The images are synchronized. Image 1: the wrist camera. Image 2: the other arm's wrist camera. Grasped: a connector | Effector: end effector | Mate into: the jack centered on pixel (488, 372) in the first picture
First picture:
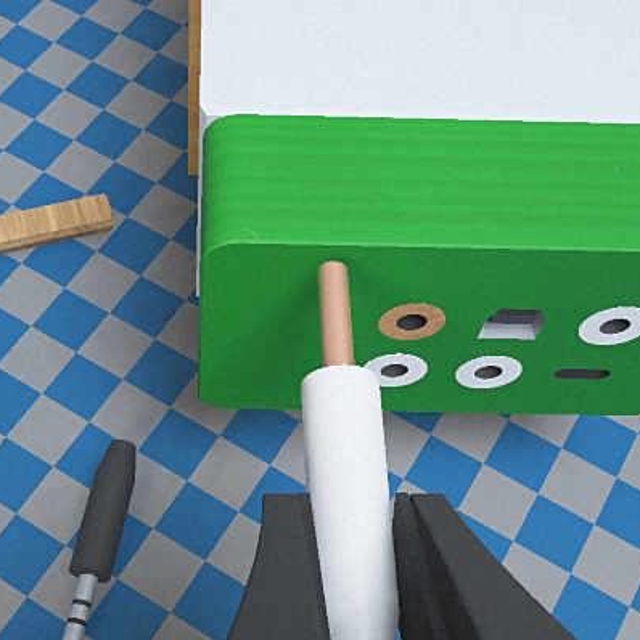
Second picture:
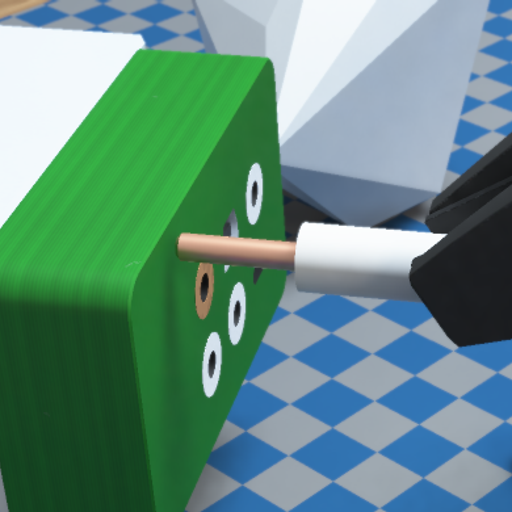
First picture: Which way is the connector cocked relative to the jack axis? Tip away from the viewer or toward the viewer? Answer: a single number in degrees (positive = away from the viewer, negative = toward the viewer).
-1
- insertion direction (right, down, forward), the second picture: [-0.99, -0.09, 0.14]
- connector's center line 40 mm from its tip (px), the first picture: (351, 552)
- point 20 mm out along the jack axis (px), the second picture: (355, 324)
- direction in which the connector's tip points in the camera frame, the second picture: [-0.99, -0.09, 0.13]
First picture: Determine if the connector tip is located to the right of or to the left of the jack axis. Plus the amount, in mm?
left, 21 mm
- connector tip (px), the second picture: (177, 246)
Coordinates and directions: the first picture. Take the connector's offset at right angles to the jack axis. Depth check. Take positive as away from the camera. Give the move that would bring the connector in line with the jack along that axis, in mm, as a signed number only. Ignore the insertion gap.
+36
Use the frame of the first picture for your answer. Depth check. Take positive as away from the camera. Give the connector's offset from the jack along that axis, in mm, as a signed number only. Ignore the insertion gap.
-36
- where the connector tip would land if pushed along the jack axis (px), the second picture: (168, 245)
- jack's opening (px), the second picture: (236, 313)
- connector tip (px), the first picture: (331, 266)
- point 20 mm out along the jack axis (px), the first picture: (505, 487)
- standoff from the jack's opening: 1 mm
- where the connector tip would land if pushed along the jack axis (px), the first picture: (331, 258)
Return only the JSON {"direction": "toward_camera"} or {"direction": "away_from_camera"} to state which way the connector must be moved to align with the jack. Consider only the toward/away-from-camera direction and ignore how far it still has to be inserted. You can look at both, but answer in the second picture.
{"direction": "away_from_camera"}
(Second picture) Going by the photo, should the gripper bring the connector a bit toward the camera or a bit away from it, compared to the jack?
A bit away from the camera, 40 mm.
